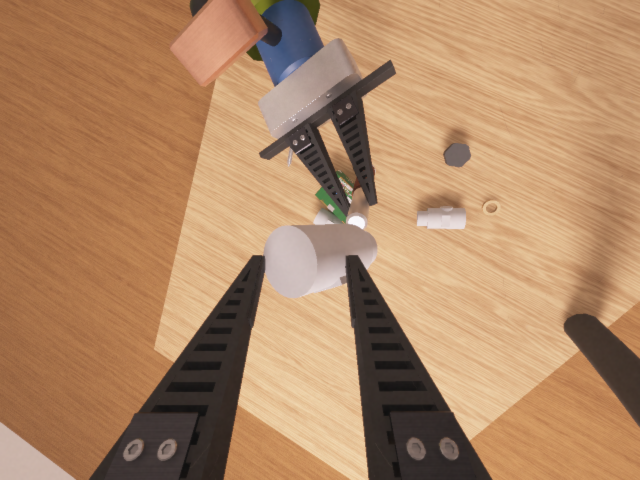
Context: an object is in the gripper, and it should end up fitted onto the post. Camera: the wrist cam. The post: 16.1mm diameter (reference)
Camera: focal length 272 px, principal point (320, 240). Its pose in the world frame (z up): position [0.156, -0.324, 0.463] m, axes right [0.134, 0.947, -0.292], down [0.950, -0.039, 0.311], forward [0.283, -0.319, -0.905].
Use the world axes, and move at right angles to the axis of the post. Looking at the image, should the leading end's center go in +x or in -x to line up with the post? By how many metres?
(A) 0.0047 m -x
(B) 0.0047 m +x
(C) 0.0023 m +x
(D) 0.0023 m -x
A

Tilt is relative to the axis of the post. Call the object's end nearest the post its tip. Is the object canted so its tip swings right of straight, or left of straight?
Right

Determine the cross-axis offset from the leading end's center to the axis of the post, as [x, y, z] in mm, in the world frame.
[-4.7, -4.4, 1.3]

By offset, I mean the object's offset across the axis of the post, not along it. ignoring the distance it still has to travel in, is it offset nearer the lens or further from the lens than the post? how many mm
further from the lens, 3.5 mm

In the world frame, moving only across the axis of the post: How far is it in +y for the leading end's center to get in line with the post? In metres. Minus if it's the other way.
-0.0044

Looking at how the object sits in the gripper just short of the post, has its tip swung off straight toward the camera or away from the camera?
Its tip has swung 21° away from the camera.

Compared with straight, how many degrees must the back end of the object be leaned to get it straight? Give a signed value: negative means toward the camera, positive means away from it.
+21°

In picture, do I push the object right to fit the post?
No

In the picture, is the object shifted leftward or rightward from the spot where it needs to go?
It's shifted rightward.

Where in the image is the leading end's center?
(360, 248)

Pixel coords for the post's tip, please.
(356, 223)

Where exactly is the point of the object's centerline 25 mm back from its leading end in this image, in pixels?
(340, 252)

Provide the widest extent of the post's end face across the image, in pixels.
16

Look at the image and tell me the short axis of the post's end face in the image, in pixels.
15

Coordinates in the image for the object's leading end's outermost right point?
(377, 252)

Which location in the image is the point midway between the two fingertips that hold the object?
(305, 260)

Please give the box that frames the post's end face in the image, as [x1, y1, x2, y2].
[348, 216, 364, 230]

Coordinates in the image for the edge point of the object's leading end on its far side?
(354, 265)

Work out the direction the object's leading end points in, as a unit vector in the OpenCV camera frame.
[0.59, -0.06, 0.80]

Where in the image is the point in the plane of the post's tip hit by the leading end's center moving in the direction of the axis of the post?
(363, 229)

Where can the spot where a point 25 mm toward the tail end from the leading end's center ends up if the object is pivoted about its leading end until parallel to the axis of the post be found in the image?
(357, 270)
